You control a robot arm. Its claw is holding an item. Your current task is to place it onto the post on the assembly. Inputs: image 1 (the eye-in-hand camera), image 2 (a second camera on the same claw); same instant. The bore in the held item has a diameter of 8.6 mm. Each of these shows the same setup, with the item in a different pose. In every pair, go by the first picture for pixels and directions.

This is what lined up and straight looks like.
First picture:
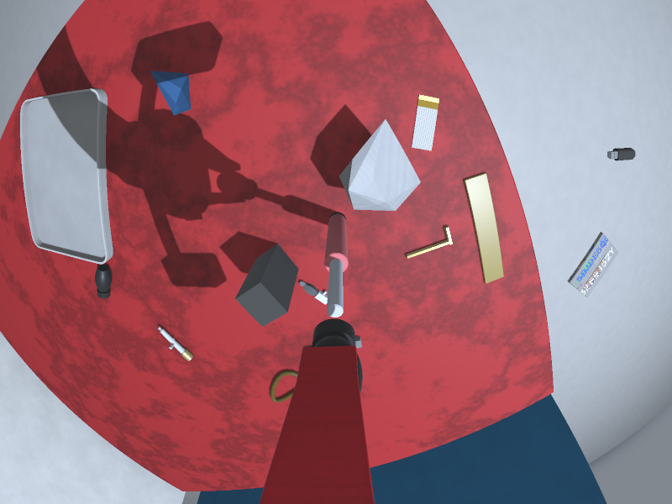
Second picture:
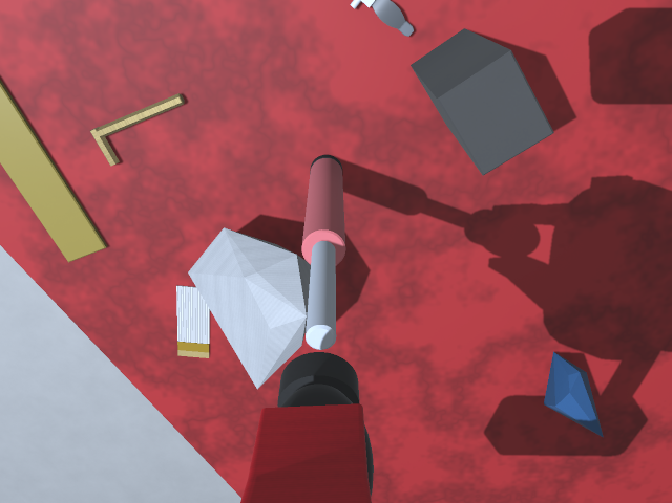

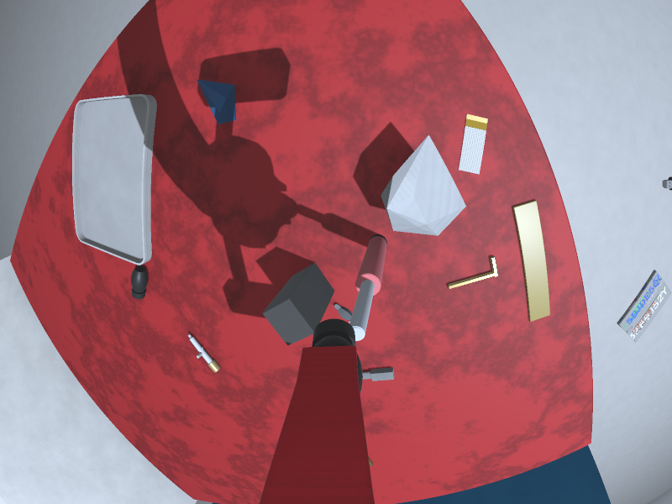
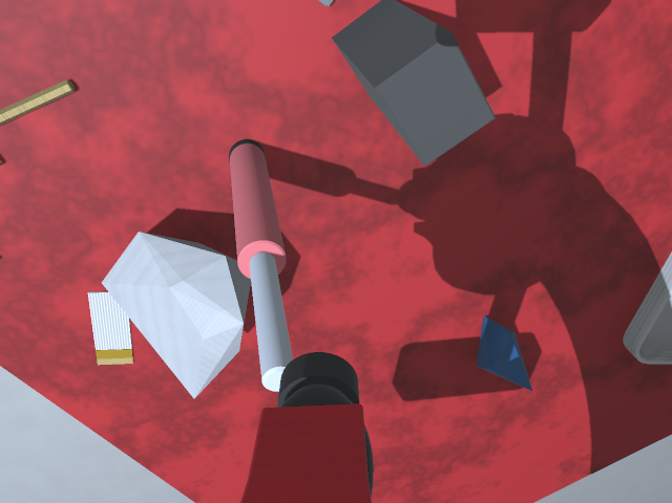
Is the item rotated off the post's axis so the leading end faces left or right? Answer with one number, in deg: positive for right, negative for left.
-12

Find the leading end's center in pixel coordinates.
(334, 334)

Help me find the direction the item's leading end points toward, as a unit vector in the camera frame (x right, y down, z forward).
[0.01, -0.44, 0.90]

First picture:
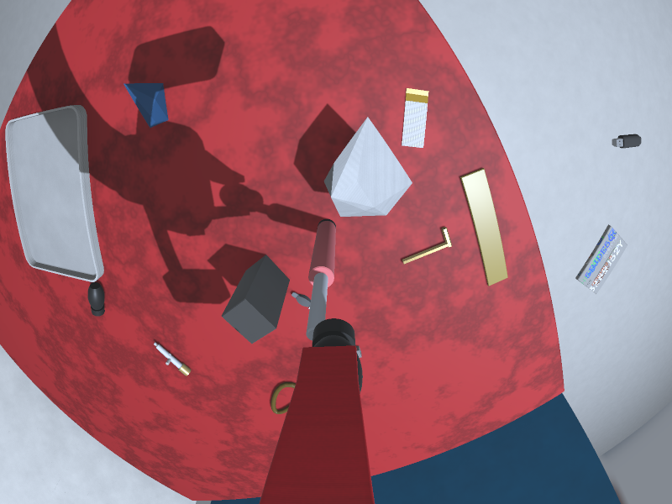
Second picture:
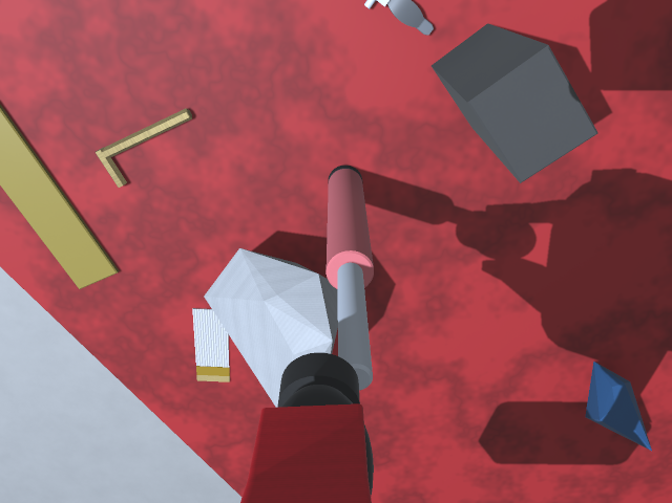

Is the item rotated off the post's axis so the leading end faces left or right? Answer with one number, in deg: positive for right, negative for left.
0

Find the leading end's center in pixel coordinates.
(334, 334)

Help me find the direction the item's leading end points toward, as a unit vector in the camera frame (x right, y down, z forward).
[0.00, -0.45, 0.89]

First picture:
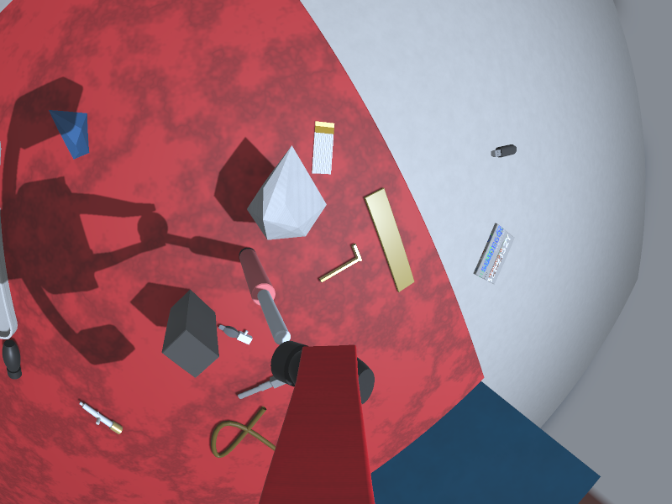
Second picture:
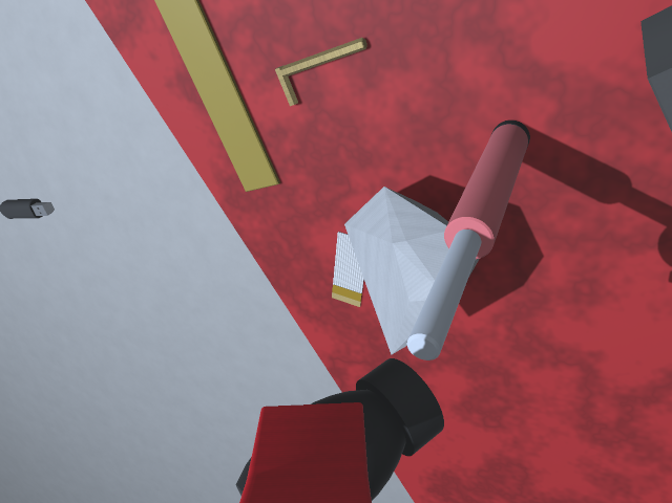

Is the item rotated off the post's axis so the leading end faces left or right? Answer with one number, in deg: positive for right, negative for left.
-32

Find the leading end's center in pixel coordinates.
(286, 361)

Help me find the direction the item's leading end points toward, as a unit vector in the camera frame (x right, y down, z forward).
[-0.79, -0.03, 0.62]

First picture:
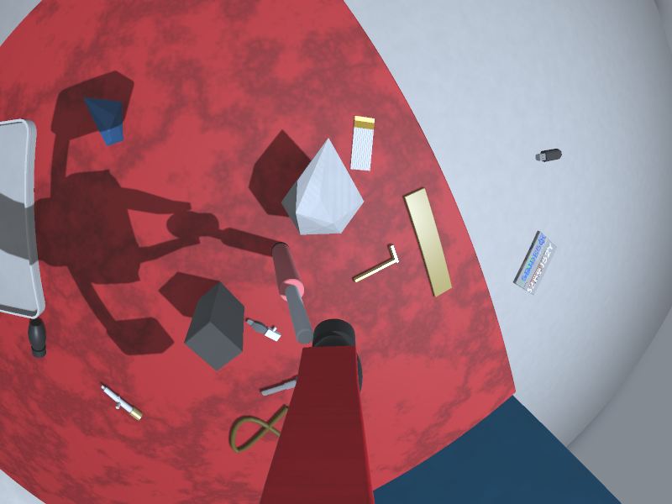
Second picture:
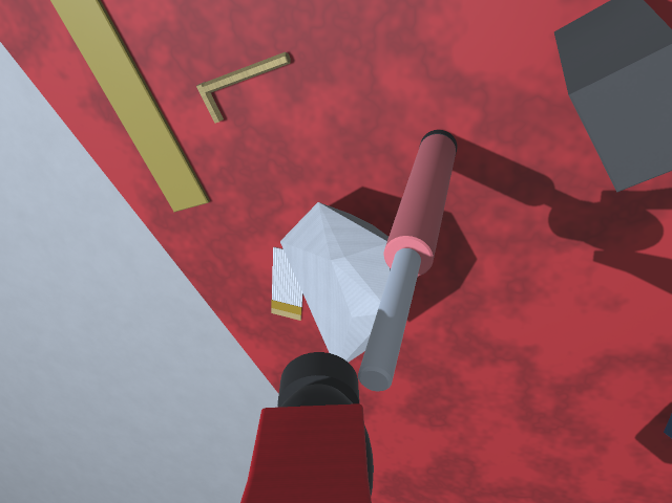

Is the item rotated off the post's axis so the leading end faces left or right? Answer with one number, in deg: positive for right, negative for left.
16

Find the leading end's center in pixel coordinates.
(334, 334)

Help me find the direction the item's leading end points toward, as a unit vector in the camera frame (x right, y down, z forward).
[0.01, -0.44, 0.90]
